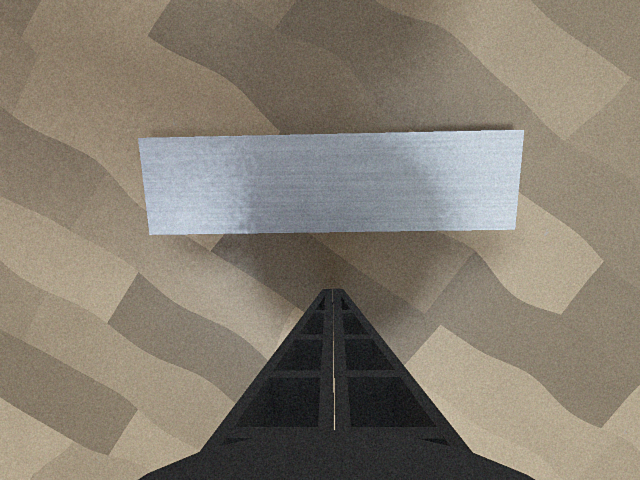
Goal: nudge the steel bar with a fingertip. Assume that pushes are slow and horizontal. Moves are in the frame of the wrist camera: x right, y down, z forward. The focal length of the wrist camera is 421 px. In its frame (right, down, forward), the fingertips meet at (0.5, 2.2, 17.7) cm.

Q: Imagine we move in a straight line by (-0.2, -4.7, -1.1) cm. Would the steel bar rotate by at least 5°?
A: No

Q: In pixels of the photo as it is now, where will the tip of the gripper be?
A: (328, 178)

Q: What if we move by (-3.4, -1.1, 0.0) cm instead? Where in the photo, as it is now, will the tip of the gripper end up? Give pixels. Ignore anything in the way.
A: (250, 267)
